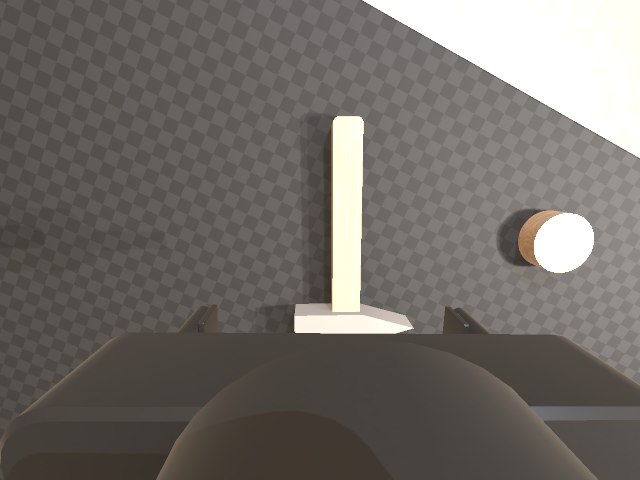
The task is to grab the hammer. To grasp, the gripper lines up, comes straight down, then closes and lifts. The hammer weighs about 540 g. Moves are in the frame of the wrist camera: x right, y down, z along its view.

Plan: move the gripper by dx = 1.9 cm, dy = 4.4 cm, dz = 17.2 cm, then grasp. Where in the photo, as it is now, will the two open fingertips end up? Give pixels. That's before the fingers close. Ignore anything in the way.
[293, 321] and [396, 322]

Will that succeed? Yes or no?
No

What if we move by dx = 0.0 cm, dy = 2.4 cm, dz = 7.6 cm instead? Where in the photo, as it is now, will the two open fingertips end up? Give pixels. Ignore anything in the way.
[253, 327] and [401, 328]

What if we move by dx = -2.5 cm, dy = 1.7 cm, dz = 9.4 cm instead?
[223, 310] and [360, 311]

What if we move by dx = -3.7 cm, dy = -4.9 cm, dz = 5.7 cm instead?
[185, 214] and [347, 217]

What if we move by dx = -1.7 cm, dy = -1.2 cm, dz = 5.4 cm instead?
[217, 276] and [381, 277]

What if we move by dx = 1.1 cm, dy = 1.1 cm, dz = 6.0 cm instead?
[265, 312] and [424, 313]

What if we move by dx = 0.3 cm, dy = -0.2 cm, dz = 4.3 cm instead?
[246, 296] and [419, 297]

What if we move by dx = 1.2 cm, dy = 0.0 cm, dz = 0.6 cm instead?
[247, 315] and [464, 317]
